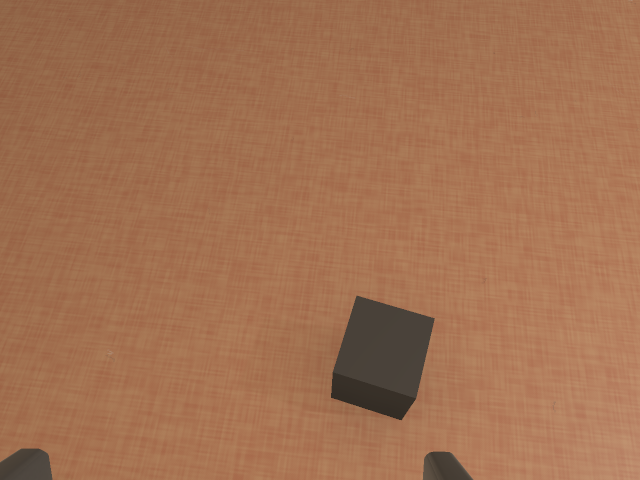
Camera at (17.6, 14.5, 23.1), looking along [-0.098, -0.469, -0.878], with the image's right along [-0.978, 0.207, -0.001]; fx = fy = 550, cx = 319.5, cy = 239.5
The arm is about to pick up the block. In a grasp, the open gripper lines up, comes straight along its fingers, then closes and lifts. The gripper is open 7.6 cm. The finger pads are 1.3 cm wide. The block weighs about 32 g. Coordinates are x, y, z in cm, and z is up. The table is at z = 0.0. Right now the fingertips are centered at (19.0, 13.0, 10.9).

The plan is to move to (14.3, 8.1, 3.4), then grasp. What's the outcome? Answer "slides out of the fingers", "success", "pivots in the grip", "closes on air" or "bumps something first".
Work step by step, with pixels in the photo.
Open fingertips: (270, 327) and (473, 328)
Their height above the table: 3.4 cm
Way in: clear.
The fingers overlap it by 1.4 cm from their tips.
Width at the pads: 3.6 cm
Once gripped, the pads press on it head-on.
Weight: about 32 g
Center of mass: (379, 360)
The pads can hold that.
Answer: success
